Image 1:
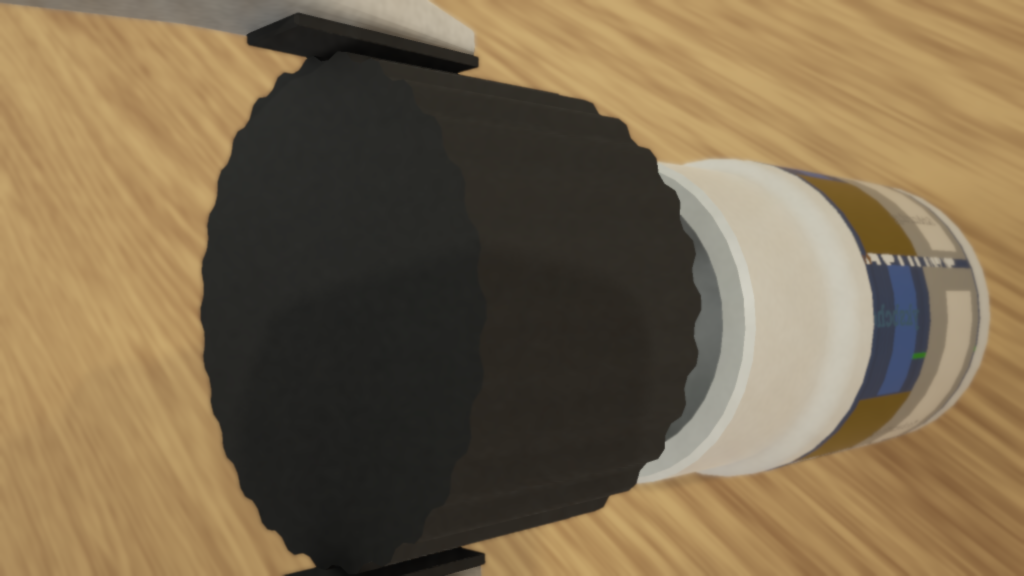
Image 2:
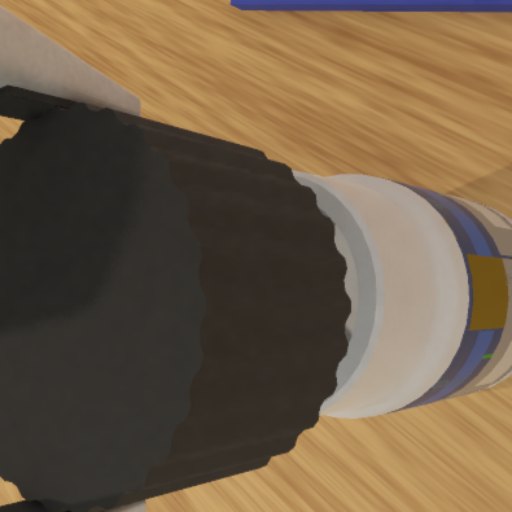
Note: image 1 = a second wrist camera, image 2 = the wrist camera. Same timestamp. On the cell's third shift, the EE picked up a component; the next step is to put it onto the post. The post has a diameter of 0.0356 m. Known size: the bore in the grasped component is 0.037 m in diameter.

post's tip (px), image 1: (607, 320)
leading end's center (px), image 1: (525, 306)
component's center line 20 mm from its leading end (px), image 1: (356, 311)
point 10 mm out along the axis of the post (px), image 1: (545, 322)
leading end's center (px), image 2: (203, 308)
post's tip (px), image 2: (265, 295)
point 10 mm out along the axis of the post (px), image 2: (219, 294)
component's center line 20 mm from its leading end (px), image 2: (82, 307)
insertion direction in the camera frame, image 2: [0.70, 0.01, 0.71]
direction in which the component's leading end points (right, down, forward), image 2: [0.69, 0.02, 0.73]
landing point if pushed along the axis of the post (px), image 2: (264, 307)
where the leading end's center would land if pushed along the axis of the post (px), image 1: (608, 304)
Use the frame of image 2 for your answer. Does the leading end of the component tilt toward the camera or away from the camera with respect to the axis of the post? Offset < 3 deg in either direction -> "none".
none
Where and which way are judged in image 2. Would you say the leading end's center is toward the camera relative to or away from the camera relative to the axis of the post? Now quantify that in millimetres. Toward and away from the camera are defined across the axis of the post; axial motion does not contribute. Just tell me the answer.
0 mm
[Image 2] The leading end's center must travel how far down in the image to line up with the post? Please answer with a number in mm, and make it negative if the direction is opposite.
-2
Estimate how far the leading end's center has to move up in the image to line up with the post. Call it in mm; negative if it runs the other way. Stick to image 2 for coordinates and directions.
2
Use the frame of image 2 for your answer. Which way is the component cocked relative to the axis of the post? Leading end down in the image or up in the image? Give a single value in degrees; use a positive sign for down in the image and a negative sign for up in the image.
0.5
